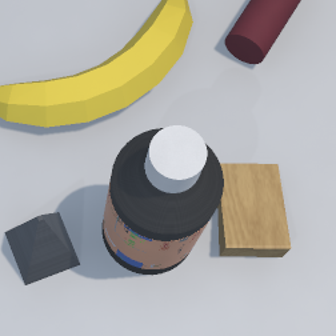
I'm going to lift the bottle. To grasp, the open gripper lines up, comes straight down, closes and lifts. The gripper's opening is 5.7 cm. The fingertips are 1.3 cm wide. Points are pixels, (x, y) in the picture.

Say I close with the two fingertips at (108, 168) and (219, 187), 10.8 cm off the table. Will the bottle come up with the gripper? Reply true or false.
true
